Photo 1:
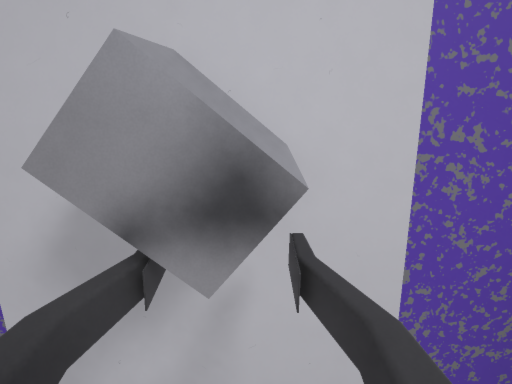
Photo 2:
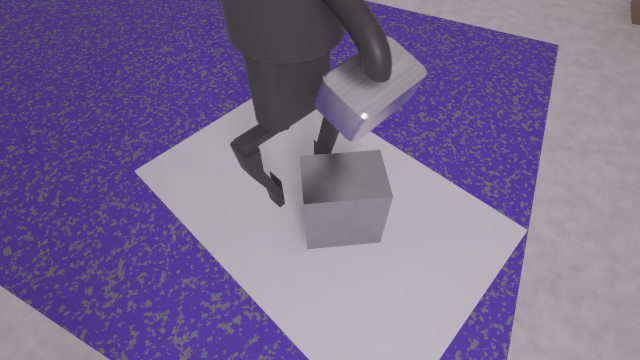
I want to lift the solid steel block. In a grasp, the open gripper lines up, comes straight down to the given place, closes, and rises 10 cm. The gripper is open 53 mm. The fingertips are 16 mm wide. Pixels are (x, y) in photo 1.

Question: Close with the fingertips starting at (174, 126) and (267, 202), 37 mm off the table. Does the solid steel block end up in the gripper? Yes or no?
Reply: No
